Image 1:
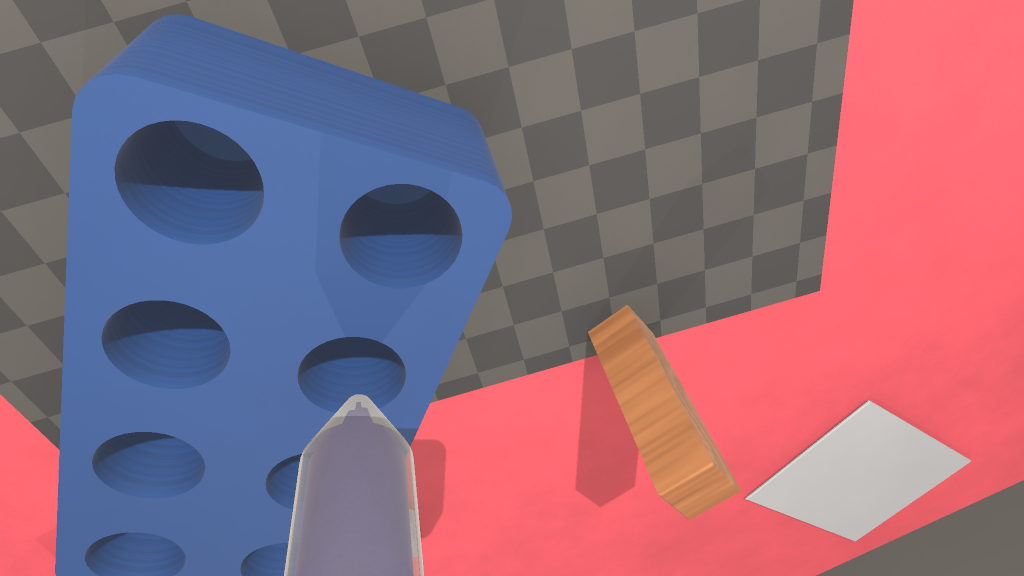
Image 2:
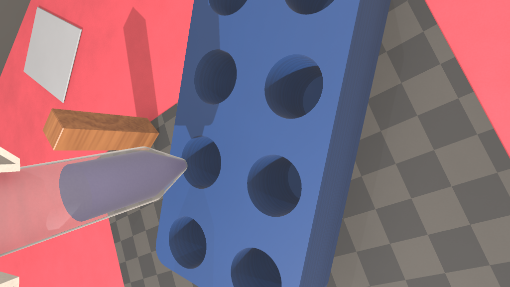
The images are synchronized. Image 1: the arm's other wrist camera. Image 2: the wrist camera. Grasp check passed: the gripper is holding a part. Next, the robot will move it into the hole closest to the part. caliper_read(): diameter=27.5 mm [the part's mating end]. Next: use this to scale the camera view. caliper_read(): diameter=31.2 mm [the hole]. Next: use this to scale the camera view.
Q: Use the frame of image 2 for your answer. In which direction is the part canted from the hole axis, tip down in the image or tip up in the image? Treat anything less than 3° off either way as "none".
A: up

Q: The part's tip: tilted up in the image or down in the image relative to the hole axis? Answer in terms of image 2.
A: up

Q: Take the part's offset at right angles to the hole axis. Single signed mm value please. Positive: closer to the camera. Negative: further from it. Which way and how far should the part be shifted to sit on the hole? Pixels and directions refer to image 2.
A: 2

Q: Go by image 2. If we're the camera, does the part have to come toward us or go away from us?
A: toward us
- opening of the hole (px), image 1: [352, 377]
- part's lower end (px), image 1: [358, 404]
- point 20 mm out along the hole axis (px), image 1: [351, 428]
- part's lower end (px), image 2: [182, 164]
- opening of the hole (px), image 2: [200, 162]
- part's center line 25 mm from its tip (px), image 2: [146, 174]
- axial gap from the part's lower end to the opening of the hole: 12 mm
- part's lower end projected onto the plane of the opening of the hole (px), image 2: [197, 163]
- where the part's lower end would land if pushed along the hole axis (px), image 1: [359, 374]

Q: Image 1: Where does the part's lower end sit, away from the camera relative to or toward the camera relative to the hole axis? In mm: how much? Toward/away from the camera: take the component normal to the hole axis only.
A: 1 mm toward

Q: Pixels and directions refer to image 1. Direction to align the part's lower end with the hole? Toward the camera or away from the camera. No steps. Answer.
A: away

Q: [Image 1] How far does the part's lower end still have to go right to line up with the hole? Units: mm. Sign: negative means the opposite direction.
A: -2

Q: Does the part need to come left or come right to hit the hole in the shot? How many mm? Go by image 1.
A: Left, 2 mm
